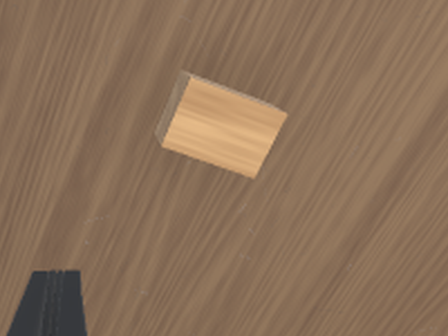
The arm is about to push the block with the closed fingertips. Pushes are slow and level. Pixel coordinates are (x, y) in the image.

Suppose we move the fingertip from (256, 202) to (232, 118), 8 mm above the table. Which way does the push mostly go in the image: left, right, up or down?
up

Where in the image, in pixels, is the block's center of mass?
(217, 123)

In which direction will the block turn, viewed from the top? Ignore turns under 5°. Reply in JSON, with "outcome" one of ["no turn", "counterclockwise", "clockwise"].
{"outcome": "counterclockwise"}
